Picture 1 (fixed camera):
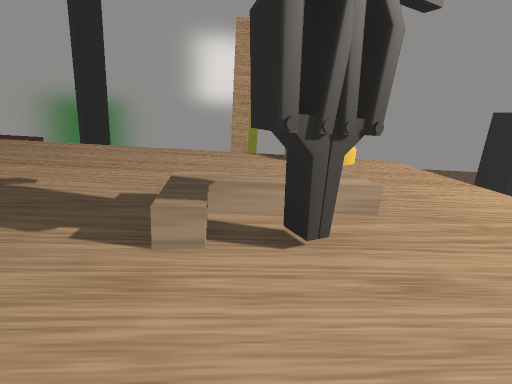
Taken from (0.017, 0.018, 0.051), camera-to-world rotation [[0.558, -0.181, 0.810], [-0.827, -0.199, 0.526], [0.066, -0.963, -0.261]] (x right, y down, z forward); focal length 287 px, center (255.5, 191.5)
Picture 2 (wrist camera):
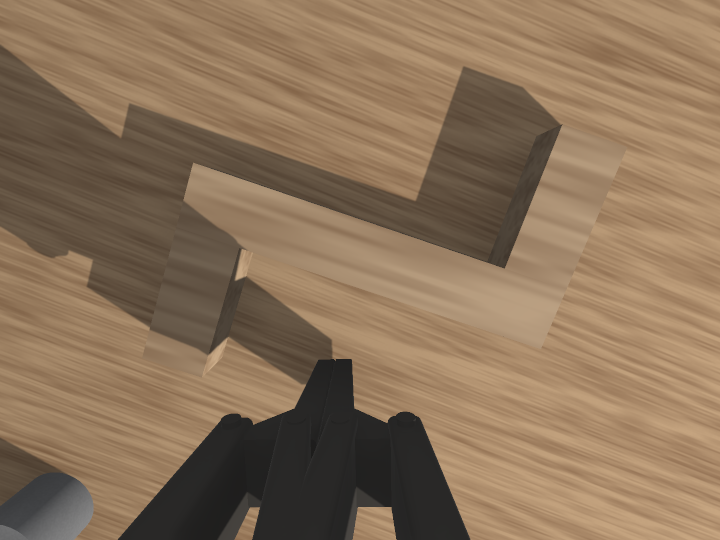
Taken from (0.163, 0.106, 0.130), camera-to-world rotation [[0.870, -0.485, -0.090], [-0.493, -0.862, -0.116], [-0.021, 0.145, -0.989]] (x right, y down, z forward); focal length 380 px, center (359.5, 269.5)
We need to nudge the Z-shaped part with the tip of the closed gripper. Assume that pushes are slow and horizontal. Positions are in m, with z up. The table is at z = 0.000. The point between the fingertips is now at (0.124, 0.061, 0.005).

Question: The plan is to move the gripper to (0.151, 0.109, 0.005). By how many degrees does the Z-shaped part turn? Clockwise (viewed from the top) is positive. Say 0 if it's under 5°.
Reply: 17

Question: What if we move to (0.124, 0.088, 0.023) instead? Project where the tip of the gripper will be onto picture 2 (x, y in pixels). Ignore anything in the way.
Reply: (283, 334)
